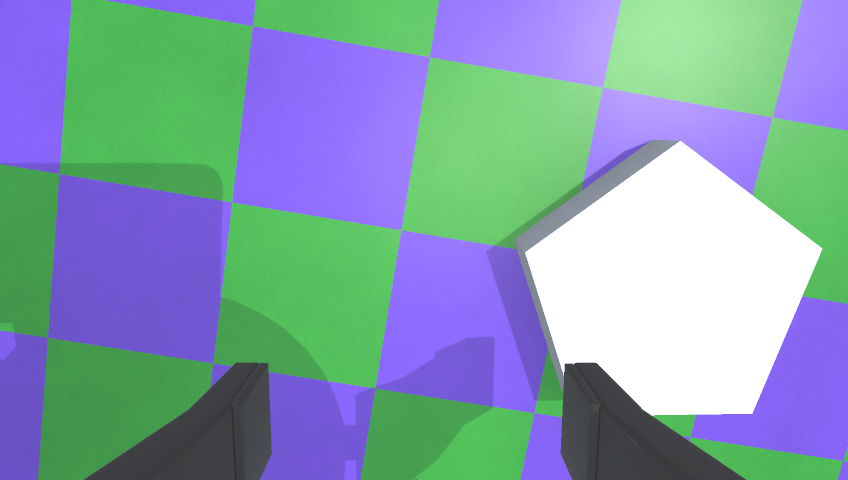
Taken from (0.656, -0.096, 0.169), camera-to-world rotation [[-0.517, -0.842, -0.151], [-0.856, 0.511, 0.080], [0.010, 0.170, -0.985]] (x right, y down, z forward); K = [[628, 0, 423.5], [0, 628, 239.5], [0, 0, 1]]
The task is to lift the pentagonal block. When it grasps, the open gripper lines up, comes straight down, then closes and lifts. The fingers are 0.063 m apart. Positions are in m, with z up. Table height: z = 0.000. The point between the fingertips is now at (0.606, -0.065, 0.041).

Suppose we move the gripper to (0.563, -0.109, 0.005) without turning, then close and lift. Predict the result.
It's held firmly, and lifts cleanly.

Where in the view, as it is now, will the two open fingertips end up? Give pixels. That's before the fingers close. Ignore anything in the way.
(520, 399) and (747, 400)

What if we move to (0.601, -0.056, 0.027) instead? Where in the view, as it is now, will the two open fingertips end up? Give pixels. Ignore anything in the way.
(265, 417) and (527, 418)

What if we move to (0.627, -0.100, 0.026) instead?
(363, 232) and (635, 233)
